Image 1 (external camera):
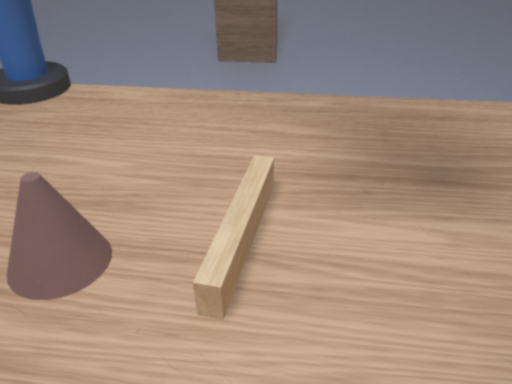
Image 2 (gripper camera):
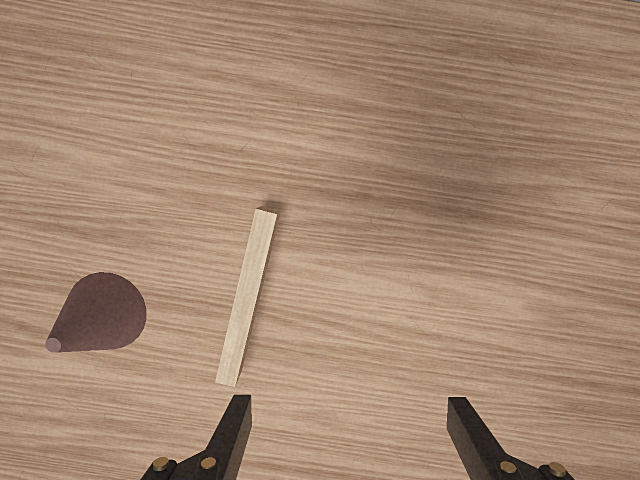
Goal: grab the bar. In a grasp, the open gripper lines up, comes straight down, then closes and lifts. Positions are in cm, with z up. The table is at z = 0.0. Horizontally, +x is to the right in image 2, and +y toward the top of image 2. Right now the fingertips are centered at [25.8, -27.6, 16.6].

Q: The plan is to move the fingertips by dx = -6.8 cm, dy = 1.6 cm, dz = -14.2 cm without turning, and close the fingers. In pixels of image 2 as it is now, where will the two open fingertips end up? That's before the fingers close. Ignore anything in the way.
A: [195, 284] and [304, 285]

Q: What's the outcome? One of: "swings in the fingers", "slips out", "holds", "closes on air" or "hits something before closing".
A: holds

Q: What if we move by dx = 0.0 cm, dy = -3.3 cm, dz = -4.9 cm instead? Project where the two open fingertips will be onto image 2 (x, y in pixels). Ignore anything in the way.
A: [268, 415] and [419, 416]

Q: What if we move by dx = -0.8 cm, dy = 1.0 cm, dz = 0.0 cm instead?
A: [232, 387] and [429, 390]
